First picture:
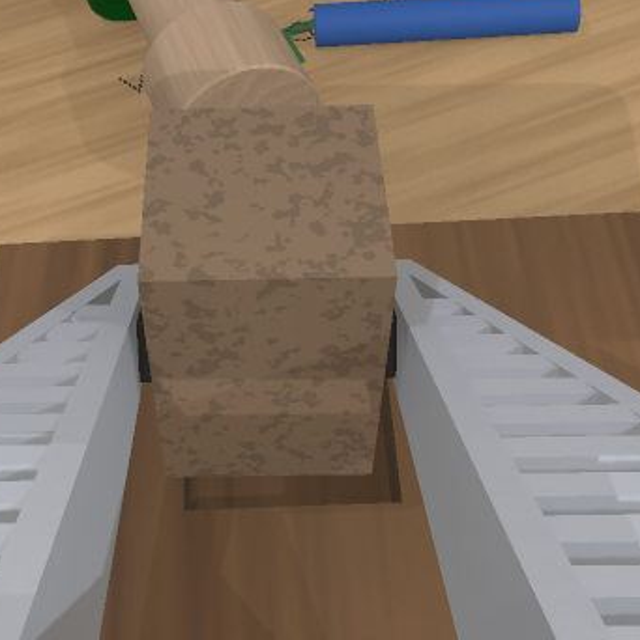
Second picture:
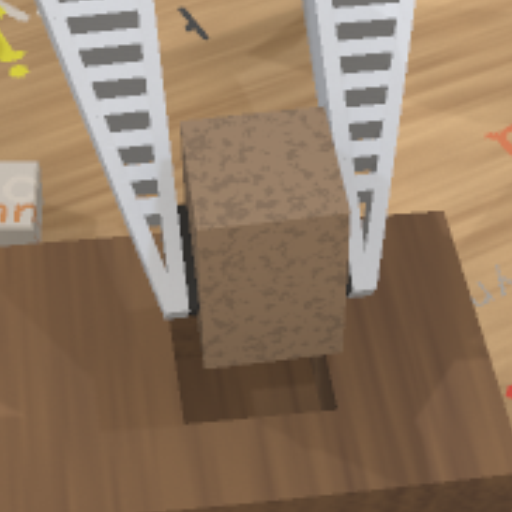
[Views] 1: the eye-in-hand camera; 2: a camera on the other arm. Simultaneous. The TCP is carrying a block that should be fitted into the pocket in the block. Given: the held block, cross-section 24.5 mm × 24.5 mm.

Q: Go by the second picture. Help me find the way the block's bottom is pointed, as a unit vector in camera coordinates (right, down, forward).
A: [-0.01, 0.65, 0.76]
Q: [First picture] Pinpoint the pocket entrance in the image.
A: [288, 410]
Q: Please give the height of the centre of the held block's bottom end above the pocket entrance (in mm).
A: 10.5
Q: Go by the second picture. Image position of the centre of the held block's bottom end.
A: [263, 307]
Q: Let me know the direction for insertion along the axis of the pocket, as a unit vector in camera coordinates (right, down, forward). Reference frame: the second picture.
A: [-0.05, 0.69, 0.73]
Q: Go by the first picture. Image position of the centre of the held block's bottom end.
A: [266, 389]
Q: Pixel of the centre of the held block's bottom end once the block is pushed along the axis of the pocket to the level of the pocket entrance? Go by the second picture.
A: [261, 344]
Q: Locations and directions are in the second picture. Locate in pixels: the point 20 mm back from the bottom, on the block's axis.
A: [263, 234]
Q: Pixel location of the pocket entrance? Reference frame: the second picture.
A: [250, 357]
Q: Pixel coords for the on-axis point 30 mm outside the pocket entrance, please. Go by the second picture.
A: [255, 245]
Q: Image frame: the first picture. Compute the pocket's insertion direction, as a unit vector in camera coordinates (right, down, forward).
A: [0.08, 0.66, 0.75]
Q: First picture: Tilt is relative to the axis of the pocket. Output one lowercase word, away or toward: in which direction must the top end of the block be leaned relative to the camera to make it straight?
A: toward
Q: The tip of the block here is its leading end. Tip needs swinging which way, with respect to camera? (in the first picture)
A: Away from the camera.
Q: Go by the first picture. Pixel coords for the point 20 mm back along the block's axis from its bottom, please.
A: [265, 290]
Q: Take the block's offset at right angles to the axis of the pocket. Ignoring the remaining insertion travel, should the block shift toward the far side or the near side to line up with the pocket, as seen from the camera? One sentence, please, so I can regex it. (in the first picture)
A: It should shift toward the far side.
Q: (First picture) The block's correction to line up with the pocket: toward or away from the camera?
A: Away
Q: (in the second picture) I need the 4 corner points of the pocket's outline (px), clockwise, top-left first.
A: [167, 307], [312, 294], [337, 409], [184, 424]
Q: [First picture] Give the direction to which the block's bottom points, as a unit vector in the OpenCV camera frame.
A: [0.03, 0.70, 0.72]
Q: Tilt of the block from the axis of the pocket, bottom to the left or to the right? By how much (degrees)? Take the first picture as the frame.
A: 3 degrees left
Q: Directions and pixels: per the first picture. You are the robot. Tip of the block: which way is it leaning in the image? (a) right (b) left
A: b
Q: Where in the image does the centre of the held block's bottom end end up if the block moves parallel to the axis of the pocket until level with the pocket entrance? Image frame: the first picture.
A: [270, 429]
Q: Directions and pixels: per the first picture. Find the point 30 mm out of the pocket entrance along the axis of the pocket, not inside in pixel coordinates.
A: [278, 277]
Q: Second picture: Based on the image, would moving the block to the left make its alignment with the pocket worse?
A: No
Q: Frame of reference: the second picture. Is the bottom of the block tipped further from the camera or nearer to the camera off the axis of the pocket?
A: Further
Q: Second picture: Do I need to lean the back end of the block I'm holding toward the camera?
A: No.
